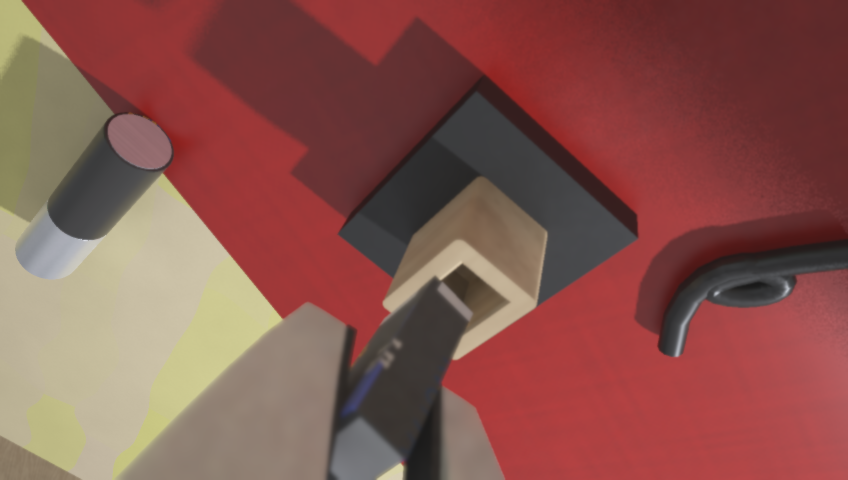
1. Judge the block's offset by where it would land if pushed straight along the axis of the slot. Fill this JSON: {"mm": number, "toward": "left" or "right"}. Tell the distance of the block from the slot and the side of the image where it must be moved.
{"mm": 4.8, "toward": "right"}

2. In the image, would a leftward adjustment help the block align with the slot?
No

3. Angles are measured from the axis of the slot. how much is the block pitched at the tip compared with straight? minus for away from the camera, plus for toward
-12°

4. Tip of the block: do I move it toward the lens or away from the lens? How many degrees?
Toward the lens, 12°

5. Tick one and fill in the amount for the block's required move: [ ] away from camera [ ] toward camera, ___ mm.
Away from camera, 2.4 mm

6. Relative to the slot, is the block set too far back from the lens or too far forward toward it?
Too far forward toward the lens, 2.4 mm.

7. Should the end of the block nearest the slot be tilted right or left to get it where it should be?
left

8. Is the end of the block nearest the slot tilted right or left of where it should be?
right
